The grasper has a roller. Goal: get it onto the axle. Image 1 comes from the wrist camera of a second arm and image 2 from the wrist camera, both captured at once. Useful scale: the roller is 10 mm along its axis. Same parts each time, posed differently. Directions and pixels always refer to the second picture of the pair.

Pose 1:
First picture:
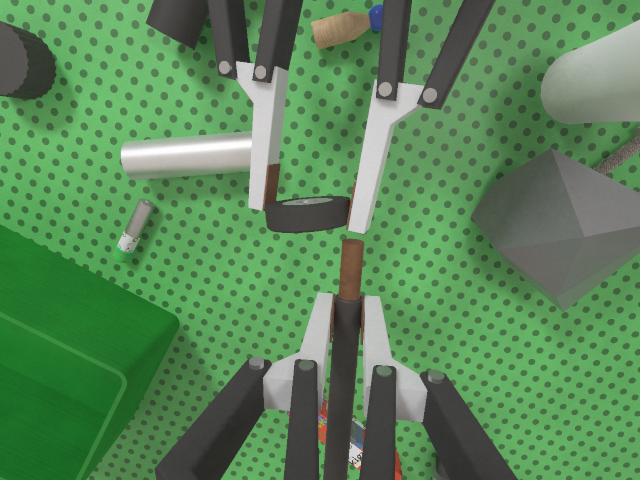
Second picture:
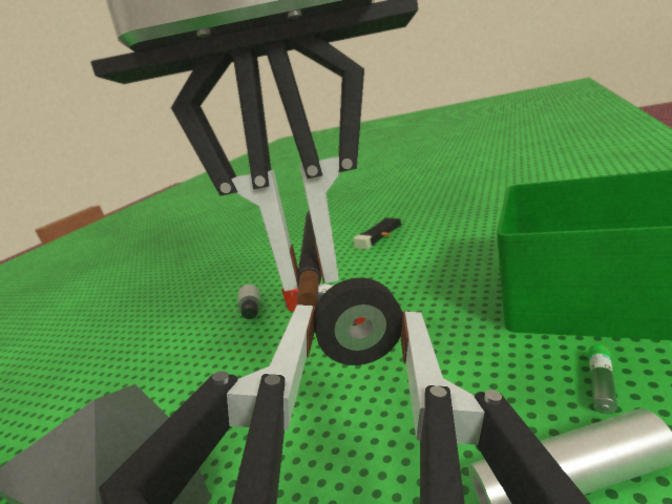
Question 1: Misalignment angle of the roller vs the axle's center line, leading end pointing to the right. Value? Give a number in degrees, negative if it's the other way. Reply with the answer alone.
-8.2

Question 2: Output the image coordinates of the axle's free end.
(307, 302)

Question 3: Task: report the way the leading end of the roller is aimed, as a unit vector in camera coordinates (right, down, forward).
[-0.18, -0.38, 0.91]

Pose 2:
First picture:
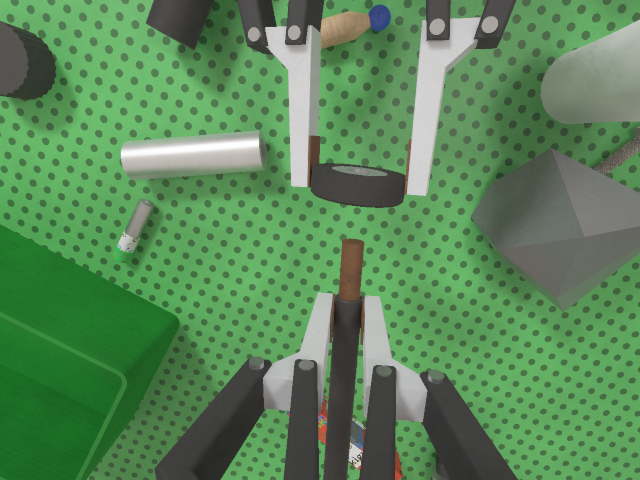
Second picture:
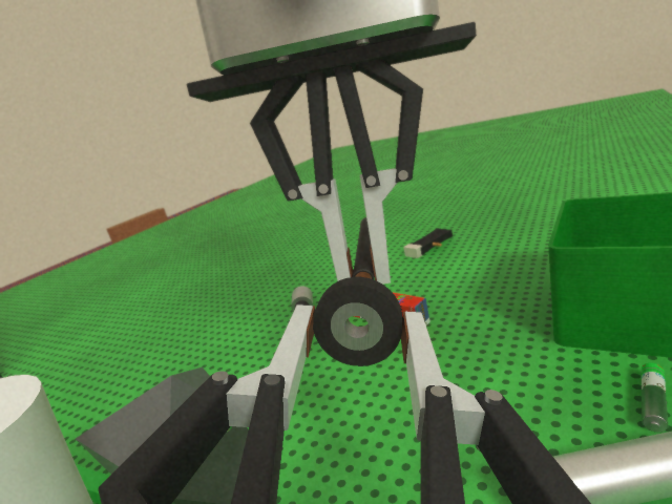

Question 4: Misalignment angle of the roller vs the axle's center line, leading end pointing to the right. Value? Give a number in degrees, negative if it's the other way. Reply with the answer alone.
3.7

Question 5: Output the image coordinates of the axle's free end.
(361, 300)

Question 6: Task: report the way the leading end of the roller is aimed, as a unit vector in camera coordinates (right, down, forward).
[0.15, -0.31, 0.94]

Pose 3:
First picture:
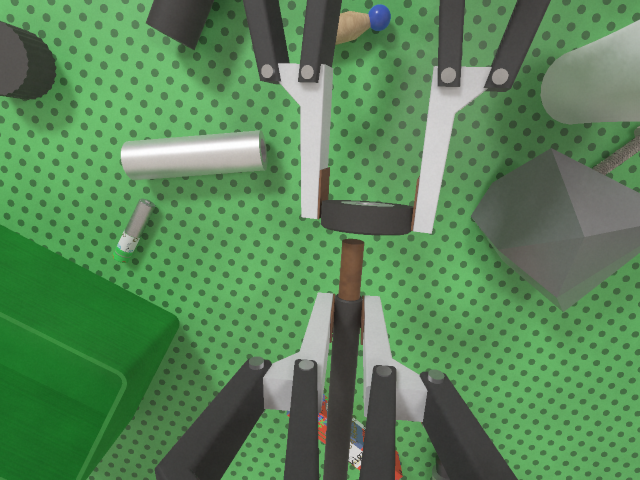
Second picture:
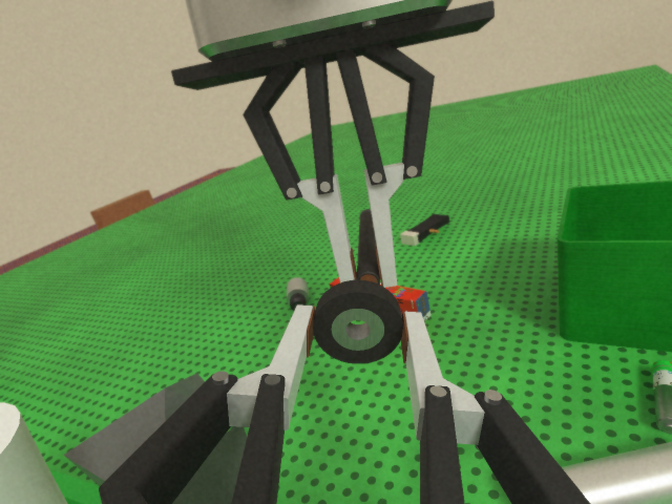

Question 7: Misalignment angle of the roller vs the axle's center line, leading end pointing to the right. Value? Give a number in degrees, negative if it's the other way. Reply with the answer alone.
-1.2

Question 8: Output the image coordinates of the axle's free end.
(368, 307)

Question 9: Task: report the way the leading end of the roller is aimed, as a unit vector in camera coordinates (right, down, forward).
[0.04, -0.48, 0.88]
